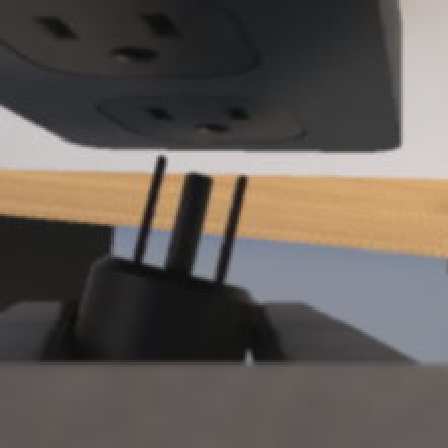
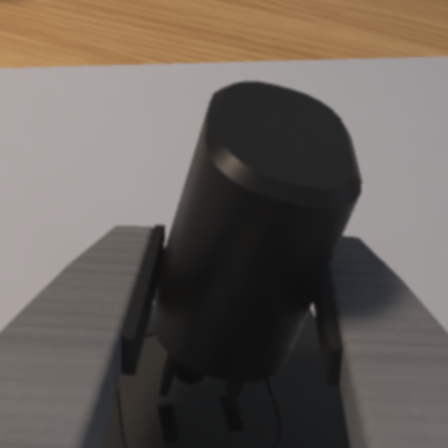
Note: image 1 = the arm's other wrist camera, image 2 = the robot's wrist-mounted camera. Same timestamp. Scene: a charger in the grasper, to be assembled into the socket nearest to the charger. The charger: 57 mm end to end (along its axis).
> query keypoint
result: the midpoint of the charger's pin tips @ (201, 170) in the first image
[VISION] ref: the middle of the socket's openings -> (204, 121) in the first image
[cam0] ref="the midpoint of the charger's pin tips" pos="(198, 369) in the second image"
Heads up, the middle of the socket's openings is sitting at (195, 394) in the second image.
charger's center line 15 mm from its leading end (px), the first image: (179, 263)
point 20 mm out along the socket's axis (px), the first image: (197, 245)
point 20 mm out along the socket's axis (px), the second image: (203, 325)
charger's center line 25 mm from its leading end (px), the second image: (232, 275)
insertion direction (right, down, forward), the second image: [-0.10, 0.87, 0.48]
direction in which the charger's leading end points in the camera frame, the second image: [-0.27, 0.86, 0.43]
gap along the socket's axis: 8.2 mm
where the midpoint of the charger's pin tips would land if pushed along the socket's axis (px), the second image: (195, 396)
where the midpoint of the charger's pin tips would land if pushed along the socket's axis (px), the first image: (204, 120)
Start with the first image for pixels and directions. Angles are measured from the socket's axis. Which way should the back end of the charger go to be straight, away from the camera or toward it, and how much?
Toward the camera, 3 degrees.
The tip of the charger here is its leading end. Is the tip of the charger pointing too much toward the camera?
Yes
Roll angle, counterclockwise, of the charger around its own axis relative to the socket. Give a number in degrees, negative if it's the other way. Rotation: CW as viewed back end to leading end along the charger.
-16
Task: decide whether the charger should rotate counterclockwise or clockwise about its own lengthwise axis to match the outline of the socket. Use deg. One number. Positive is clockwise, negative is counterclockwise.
-16
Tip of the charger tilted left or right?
Right
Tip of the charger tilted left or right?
Right
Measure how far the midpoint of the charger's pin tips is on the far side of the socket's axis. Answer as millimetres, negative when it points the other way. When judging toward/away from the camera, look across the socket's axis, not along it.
-0.4
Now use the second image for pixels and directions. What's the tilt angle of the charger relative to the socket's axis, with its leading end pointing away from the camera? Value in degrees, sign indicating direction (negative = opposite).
-3
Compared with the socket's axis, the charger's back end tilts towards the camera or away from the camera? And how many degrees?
3° away
